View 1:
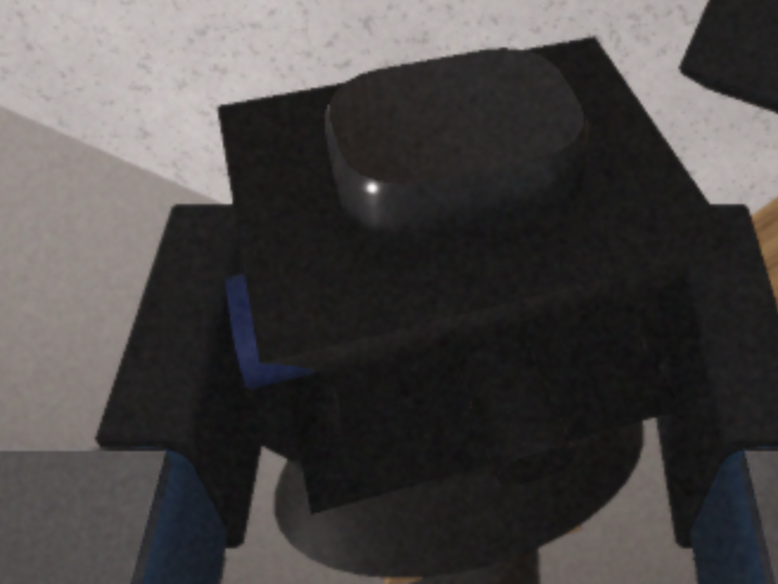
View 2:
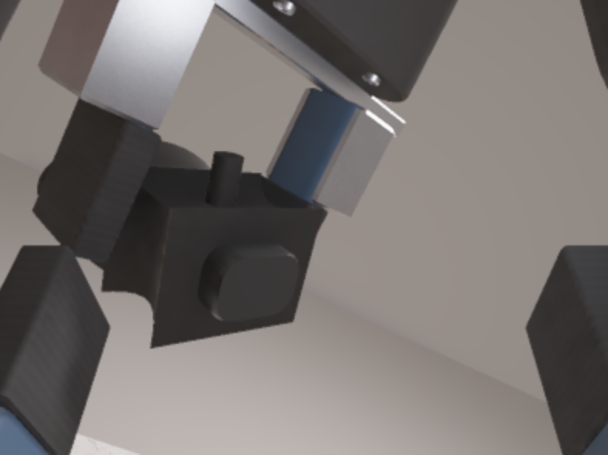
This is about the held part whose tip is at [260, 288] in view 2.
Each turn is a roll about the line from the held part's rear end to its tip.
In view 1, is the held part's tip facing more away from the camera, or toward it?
Toward
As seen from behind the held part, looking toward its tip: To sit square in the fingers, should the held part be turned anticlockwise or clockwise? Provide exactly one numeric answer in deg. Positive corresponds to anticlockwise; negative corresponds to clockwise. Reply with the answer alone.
17
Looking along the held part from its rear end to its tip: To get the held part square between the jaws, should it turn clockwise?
No
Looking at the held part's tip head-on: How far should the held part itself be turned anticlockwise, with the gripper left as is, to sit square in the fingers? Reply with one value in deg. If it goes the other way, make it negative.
-17
